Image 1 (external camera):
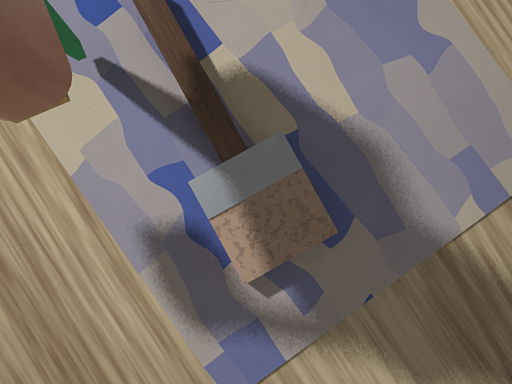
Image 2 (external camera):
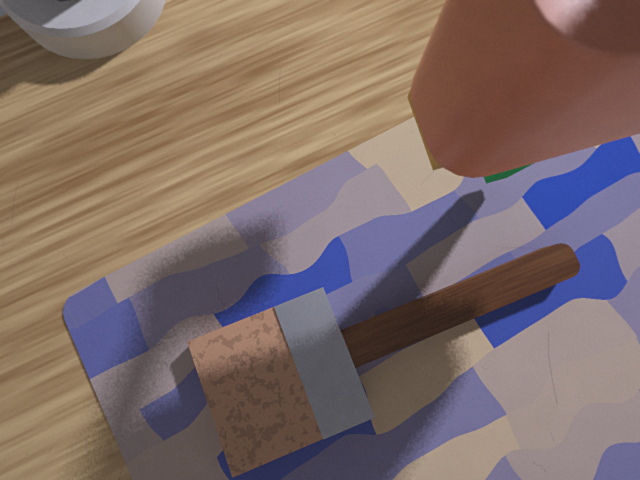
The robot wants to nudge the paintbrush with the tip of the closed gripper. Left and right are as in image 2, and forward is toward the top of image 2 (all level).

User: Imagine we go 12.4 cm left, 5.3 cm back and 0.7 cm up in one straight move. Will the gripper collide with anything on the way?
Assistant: No.
